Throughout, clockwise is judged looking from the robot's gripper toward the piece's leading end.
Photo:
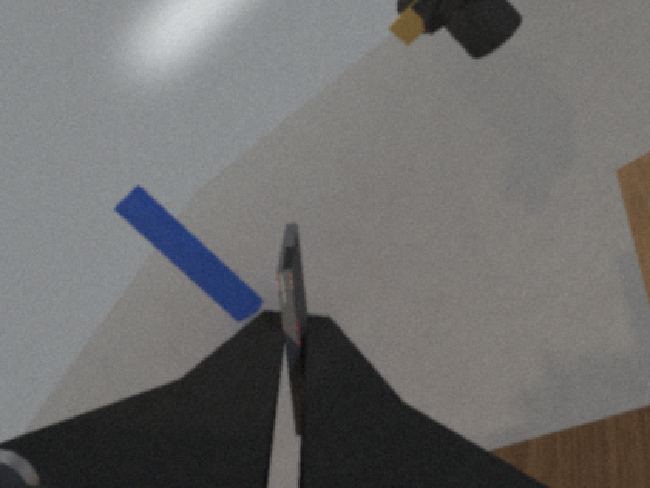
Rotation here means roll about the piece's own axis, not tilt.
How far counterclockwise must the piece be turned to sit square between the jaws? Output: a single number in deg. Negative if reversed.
-11
